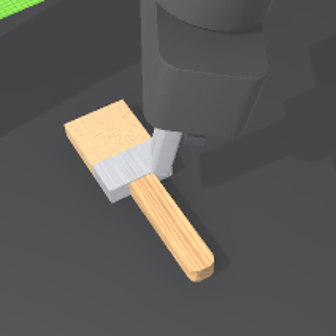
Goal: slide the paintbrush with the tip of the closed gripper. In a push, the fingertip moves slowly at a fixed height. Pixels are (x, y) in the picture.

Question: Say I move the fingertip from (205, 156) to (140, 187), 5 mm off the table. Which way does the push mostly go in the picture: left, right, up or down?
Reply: left

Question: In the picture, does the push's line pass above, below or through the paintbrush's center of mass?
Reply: Below it

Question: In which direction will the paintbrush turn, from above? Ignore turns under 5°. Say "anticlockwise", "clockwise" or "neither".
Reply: clockwise
